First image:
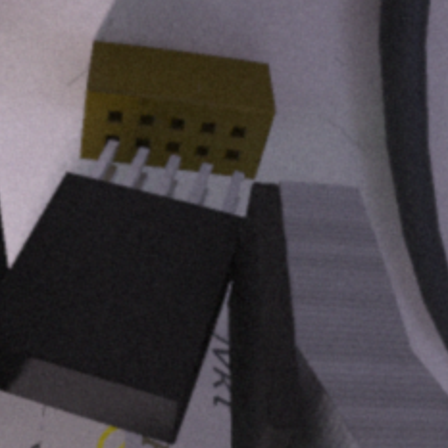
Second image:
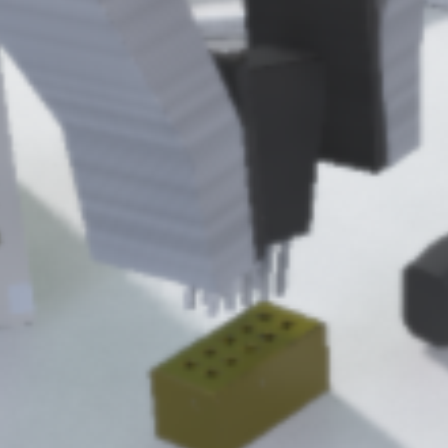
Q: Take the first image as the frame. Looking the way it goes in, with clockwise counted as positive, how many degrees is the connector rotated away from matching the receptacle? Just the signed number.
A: -5

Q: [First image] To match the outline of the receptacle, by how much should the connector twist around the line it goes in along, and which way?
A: Clockwise, 5°.

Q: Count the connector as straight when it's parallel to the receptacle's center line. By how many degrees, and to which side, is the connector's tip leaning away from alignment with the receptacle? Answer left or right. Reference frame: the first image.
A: 16 degrees, right

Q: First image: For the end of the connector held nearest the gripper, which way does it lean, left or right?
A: left
